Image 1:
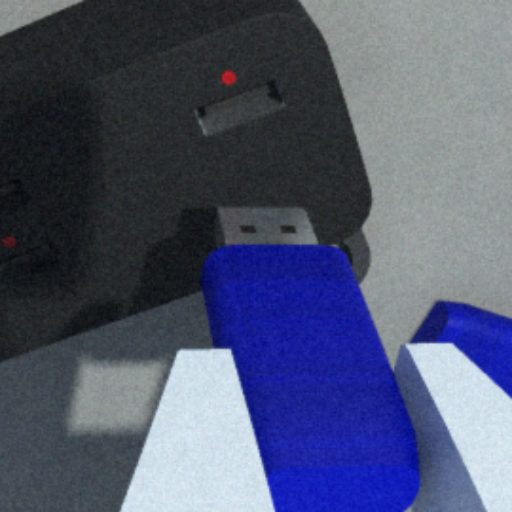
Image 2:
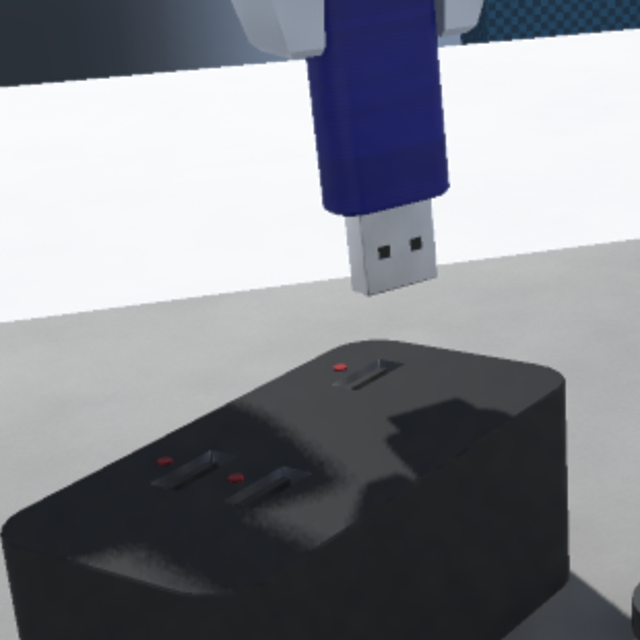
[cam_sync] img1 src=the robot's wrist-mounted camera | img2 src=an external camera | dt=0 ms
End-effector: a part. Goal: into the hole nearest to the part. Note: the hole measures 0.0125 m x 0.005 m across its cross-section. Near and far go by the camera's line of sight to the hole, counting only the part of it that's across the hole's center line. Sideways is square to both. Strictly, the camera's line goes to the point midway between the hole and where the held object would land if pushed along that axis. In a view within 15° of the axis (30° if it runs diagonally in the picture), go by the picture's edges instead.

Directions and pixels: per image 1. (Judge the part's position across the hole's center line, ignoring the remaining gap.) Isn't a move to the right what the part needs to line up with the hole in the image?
Yes
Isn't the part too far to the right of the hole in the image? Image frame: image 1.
No
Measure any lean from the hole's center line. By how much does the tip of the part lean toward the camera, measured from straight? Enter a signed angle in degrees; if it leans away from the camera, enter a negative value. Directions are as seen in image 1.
-1.8°
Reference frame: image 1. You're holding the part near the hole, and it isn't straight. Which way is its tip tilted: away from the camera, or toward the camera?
away
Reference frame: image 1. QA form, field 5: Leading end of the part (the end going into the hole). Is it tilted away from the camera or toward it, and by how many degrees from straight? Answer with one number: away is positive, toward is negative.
1.8°
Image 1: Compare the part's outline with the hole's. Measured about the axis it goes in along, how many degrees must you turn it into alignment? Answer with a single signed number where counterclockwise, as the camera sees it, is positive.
+22.8 degrees
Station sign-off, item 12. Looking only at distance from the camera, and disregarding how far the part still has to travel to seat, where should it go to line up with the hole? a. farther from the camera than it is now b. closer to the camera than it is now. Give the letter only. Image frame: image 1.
b
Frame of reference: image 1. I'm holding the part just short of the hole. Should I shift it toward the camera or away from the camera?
I should shift it toward the camera.
